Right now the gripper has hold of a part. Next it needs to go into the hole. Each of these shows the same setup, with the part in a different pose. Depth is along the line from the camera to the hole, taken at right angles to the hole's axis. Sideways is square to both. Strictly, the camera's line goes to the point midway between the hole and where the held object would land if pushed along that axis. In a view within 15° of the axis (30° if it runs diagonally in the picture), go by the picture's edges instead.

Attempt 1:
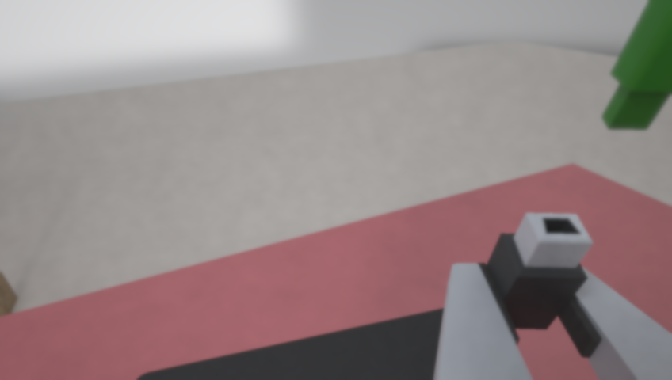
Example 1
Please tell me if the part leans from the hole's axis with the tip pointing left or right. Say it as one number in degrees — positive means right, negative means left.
0
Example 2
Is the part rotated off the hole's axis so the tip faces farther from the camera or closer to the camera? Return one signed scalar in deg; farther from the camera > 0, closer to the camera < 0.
0
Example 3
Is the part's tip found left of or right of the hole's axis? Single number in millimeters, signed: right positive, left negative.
0.0
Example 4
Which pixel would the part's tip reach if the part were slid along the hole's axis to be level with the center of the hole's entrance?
[559, 225]

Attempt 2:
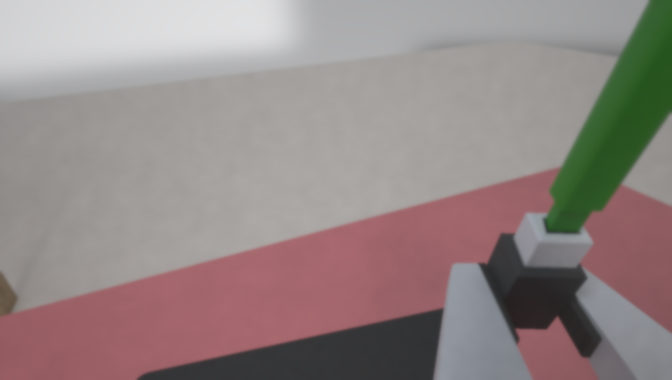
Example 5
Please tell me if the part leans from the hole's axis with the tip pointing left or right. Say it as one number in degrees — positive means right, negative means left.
0
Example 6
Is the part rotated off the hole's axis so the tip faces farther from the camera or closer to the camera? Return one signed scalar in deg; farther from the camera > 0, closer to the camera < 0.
0
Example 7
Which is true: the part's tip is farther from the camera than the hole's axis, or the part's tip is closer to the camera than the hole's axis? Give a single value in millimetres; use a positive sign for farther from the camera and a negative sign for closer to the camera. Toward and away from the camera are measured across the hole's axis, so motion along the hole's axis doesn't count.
0.0
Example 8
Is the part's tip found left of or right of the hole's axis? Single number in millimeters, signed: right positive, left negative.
0.0
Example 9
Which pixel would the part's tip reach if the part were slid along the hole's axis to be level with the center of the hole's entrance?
[559, 225]

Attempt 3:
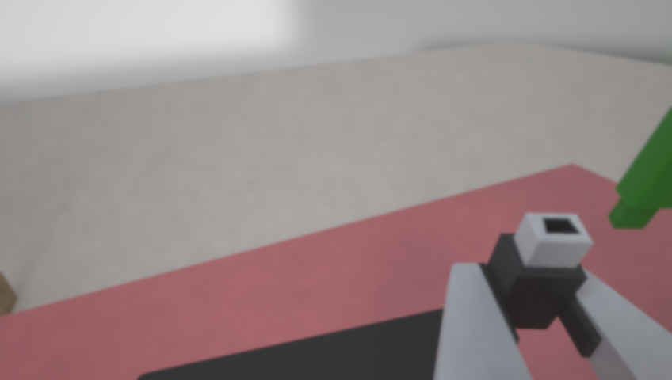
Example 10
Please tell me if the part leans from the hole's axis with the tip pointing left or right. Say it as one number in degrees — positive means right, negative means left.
0
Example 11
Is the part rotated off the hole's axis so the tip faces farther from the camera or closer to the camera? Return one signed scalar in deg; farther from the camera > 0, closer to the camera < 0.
0
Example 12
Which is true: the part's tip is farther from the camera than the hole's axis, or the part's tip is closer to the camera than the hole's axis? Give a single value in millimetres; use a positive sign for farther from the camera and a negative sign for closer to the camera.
7.2
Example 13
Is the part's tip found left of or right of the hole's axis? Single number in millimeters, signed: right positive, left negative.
6.5
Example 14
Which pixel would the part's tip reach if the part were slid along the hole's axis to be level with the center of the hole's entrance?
[622, 223]

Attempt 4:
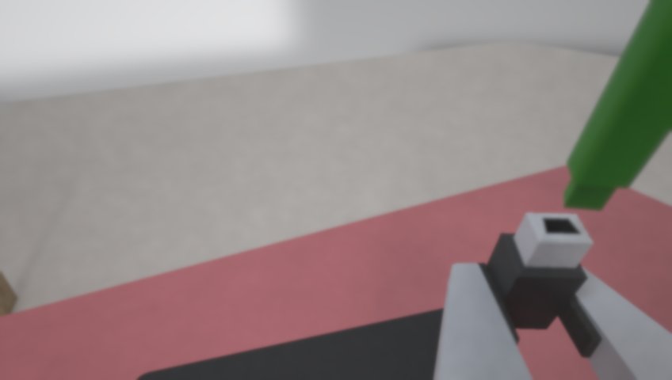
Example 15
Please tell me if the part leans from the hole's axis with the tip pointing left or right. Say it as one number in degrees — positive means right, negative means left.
0
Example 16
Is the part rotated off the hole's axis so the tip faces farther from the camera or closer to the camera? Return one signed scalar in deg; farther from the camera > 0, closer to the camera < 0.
6
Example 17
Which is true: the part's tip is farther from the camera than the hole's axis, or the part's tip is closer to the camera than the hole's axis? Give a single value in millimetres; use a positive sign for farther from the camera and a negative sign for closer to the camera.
-3.4
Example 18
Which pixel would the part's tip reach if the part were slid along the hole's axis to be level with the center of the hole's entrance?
[555, 240]
